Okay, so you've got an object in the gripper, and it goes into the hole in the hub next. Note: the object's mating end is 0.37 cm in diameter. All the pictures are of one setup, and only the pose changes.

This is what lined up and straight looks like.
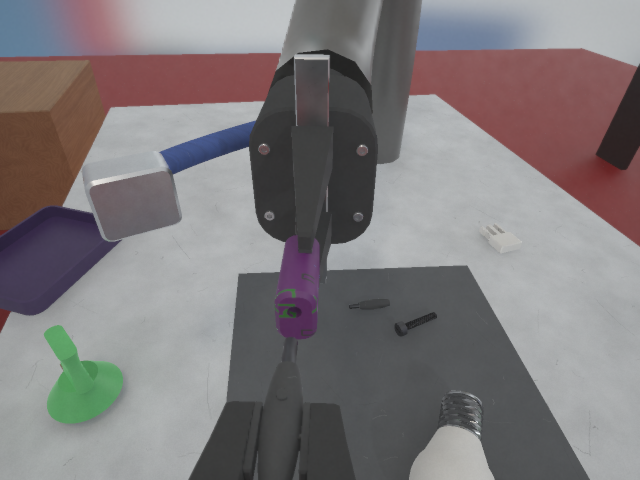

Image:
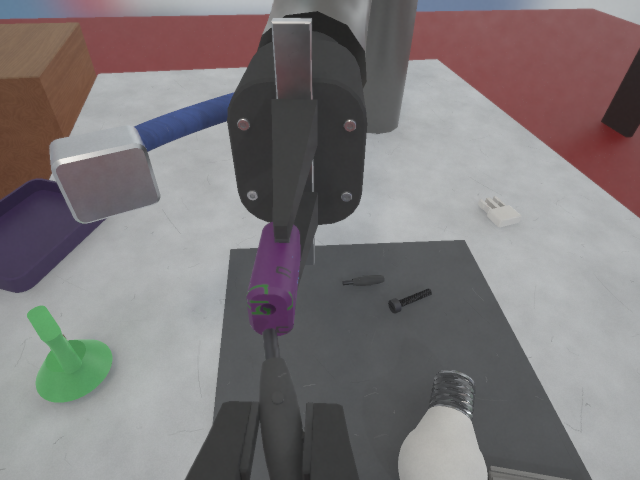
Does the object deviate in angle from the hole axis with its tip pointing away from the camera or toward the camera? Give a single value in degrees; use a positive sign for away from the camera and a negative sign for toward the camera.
-5

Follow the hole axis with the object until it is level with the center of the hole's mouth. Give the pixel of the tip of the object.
(272, 315)

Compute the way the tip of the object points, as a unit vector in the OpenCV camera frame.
[-0.20, -0.68, 0.71]

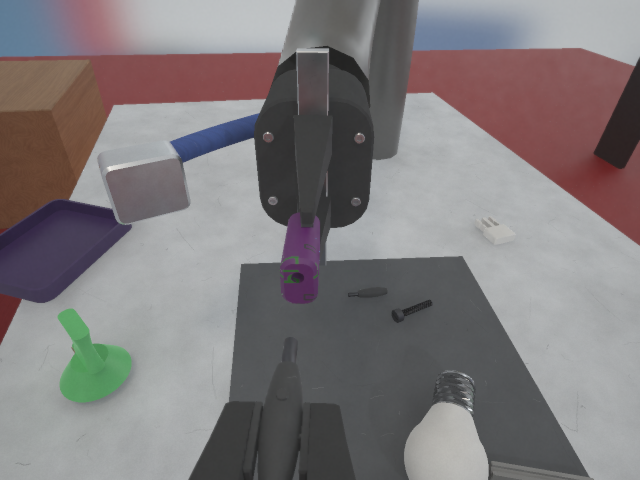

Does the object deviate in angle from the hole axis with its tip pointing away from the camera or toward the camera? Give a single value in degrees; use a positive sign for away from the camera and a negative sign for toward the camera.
0

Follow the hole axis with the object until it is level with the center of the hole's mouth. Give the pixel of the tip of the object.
(298, 278)

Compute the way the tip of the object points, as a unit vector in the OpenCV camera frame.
[0.02, -0.52, 0.85]

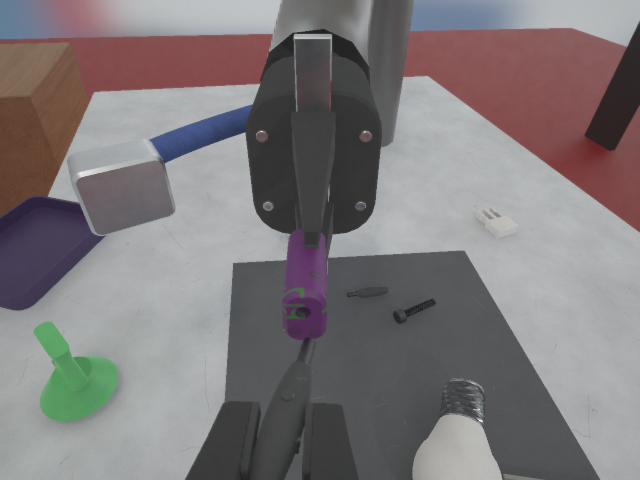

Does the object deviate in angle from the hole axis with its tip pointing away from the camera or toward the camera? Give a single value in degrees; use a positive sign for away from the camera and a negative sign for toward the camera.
0

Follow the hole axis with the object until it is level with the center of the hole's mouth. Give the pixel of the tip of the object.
(310, 323)

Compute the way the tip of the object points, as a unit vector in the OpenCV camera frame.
[0.22, -0.53, 0.82]

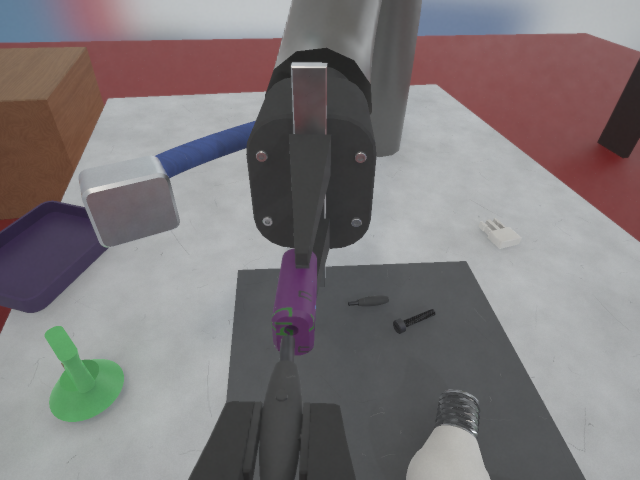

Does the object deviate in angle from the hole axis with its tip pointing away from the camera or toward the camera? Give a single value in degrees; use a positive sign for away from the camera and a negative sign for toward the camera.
0

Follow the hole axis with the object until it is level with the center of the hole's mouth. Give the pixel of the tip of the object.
(290, 316)

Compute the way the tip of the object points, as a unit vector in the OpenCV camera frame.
[-0.01, -0.55, 0.84]

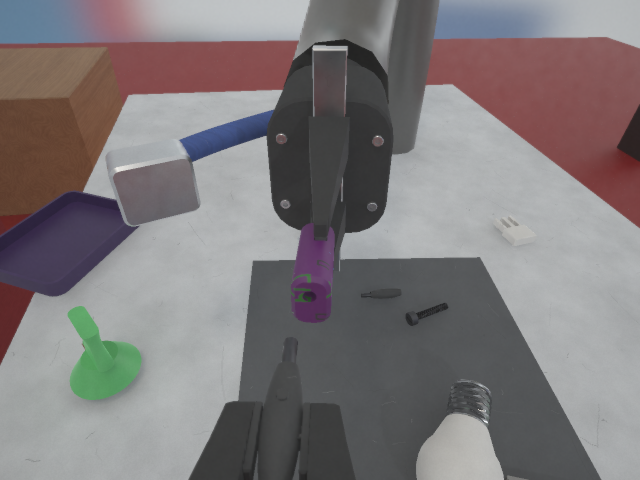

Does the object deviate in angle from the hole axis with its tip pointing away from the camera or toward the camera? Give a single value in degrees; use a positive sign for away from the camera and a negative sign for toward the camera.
2

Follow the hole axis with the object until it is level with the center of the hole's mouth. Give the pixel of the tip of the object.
(298, 296)

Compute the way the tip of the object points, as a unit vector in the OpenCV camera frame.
[0.02, -0.52, 0.85]

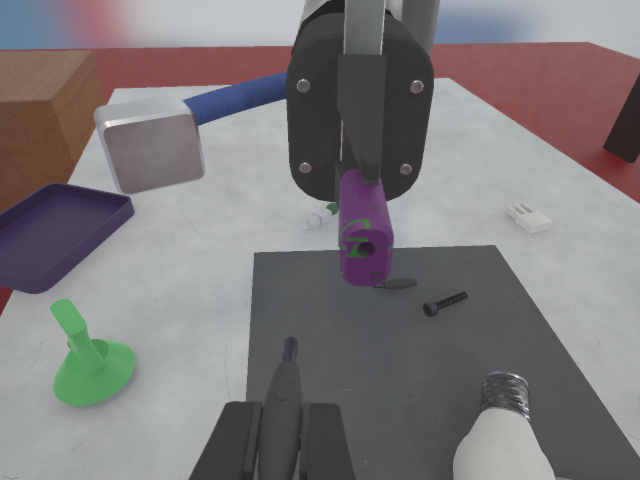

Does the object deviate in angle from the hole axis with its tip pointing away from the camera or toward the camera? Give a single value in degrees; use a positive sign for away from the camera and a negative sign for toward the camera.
1

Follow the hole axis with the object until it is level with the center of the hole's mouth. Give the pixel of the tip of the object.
(291, 334)

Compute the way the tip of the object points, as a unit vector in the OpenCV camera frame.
[0.02, -0.52, 0.85]

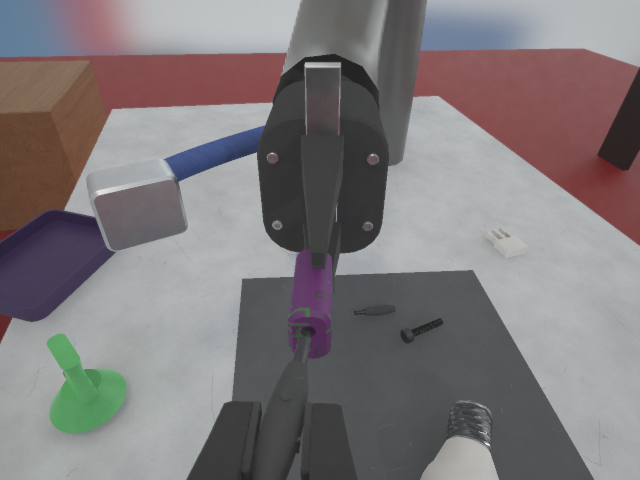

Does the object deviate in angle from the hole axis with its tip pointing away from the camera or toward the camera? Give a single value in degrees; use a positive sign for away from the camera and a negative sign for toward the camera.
-3

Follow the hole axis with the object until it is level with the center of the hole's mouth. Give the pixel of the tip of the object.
(306, 324)

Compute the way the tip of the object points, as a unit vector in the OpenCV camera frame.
[0.18, -0.54, 0.82]
